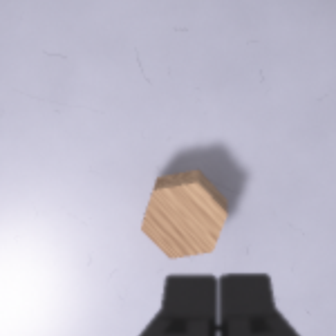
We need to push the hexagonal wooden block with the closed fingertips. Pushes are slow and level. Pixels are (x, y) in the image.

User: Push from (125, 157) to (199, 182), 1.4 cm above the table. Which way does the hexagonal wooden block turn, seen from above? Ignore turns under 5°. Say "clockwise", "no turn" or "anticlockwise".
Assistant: clockwise
